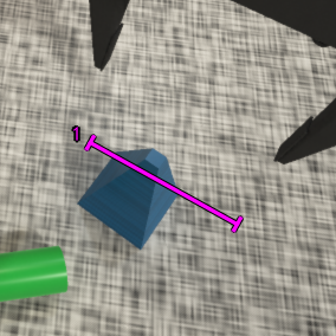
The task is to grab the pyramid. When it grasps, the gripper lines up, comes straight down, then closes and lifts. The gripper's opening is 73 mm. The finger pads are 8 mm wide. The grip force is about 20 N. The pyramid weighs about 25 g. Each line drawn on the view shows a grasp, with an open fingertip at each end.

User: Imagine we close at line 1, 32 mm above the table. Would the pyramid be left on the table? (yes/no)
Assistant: no
